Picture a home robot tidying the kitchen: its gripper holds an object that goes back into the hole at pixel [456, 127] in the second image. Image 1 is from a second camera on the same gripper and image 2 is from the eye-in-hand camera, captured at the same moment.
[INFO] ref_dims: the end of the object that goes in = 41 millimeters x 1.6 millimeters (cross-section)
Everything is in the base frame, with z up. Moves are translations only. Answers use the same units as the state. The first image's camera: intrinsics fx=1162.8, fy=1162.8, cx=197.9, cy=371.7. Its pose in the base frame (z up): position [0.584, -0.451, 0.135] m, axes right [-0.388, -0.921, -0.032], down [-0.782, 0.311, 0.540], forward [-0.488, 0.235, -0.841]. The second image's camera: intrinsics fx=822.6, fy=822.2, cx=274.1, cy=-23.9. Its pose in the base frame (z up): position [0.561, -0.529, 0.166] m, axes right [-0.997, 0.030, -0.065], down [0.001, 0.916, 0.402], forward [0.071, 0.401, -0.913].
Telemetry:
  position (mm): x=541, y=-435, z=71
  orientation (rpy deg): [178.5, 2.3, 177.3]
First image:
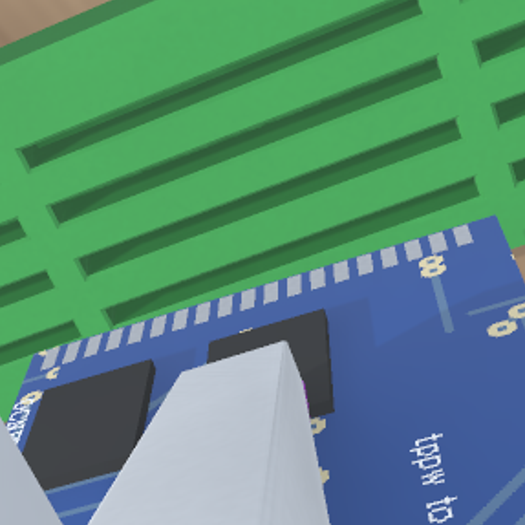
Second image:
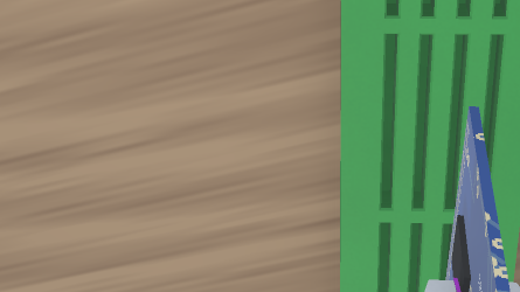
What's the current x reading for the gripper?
541

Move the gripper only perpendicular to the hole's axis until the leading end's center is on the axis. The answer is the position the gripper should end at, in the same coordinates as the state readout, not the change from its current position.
x=538, y=-435, z=71
